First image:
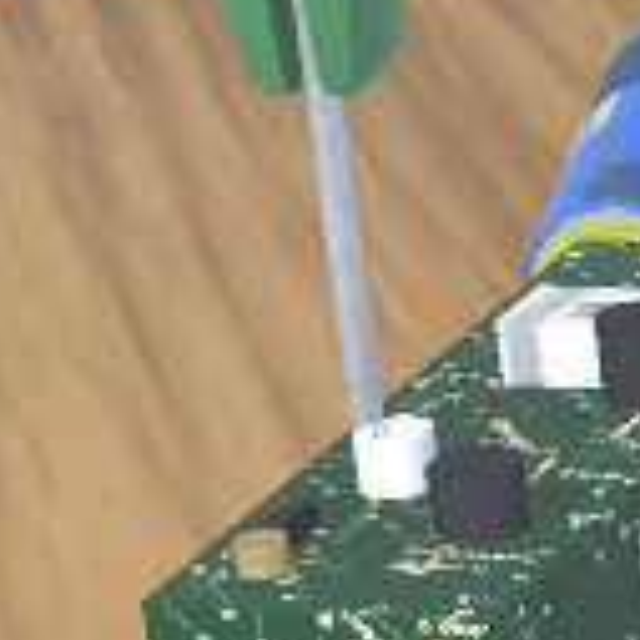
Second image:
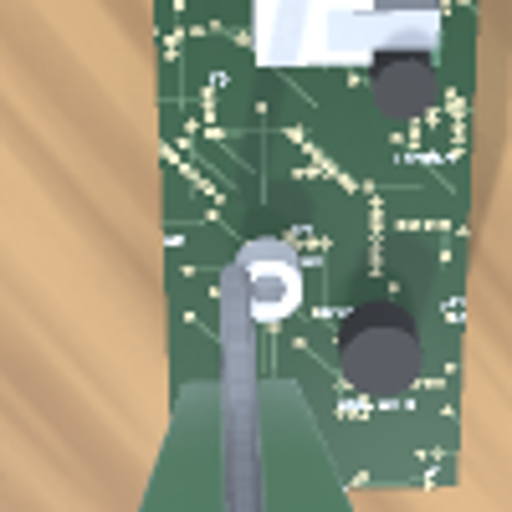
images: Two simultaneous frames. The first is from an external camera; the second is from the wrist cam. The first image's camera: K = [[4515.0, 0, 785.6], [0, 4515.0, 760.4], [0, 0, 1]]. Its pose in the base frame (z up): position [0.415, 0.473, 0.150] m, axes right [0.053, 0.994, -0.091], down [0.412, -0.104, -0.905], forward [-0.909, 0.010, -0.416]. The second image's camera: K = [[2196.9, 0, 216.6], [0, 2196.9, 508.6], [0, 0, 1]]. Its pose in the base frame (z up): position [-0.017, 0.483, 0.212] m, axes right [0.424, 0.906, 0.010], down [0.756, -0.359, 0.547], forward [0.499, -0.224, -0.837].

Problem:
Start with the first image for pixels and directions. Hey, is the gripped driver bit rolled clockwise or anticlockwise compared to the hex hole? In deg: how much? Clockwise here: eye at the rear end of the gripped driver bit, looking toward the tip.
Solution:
Unclear from this view: probably between 27 degrees clockwise and 15 degrees anticlockwise. I'd look again from closer, or from another side.

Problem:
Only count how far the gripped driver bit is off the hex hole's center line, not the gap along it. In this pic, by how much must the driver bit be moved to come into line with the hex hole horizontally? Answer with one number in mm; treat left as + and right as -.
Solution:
-2 mm

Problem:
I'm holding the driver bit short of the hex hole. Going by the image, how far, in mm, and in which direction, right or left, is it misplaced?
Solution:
2 mm, left

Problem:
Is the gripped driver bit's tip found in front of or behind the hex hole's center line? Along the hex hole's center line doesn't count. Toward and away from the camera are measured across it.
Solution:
Behind

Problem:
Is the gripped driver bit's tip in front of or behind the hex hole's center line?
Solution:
Behind

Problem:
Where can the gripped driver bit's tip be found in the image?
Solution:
(367, 419)

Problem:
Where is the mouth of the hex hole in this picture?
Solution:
(392, 430)

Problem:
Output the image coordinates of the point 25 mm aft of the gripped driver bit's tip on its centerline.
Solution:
(326, 121)

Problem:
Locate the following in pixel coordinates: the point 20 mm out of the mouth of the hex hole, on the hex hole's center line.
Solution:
(360, 192)

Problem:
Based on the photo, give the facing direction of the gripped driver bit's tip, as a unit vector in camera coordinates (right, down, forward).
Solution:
[0.09, 0.90, 0.42]

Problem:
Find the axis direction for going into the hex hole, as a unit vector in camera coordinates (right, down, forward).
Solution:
[0.09, 0.90, 0.42]

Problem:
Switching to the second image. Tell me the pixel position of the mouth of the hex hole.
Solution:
(268, 290)

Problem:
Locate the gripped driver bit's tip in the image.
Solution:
(235, 275)

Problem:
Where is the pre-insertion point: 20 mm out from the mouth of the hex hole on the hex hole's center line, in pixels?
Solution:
(275, 396)

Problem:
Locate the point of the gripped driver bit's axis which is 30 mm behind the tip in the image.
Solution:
(241, 441)

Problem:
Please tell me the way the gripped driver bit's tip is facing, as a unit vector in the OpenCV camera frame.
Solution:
[-0.01, -0.55, 0.84]

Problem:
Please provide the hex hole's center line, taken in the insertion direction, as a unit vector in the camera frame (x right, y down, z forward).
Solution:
[-0.01, -0.55, 0.84]

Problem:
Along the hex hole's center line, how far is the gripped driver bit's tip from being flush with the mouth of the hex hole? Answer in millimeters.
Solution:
0 mm

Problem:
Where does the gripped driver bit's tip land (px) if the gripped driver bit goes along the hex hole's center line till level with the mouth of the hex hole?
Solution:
(235, 274)

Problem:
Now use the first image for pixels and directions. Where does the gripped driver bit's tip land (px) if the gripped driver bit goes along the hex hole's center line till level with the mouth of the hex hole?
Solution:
(367, 421)
